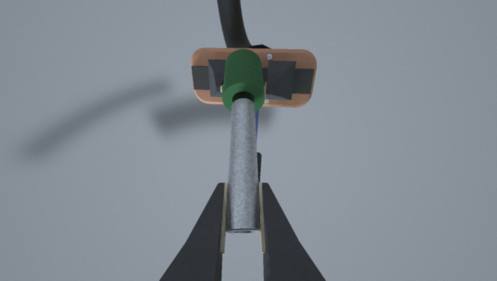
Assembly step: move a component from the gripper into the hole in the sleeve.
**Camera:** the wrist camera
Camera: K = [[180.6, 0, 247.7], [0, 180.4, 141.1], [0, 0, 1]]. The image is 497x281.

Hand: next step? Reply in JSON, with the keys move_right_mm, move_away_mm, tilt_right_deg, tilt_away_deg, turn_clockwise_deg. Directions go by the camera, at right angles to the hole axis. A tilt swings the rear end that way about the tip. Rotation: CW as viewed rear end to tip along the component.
{"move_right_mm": 0.0, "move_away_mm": 0.0, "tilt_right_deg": 0, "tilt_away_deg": 0, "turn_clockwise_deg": 0}
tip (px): [243, 106]
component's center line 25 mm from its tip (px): [243, 137]
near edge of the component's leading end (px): [243, 98]
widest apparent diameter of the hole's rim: 23 px
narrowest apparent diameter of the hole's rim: 17 px
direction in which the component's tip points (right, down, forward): [-0.01, -0.84, 0.55]
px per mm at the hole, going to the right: 1.5
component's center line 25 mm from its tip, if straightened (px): [243, 137]
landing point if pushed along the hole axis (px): [243, 100]
